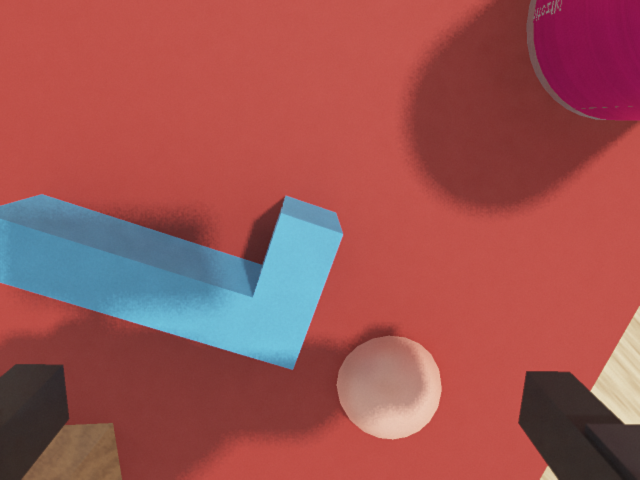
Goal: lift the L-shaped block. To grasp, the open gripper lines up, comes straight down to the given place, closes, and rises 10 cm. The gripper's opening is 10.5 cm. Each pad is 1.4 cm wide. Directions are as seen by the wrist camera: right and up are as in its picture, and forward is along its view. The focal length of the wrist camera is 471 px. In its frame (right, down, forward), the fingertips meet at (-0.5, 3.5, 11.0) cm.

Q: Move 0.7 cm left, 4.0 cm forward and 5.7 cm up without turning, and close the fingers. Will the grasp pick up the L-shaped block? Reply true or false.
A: false

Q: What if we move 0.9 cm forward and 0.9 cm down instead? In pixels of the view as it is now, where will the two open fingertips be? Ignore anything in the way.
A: (87, 415) and (505, 419)

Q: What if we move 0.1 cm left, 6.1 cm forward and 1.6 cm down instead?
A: (155, 381) and (445, 384)

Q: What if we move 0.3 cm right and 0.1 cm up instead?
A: (82, 382) and (532, 388)

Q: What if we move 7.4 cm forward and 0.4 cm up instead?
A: (171, 318) and (439, 323)

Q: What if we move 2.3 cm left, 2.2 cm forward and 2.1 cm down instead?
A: (28, 441) and (407, 444)
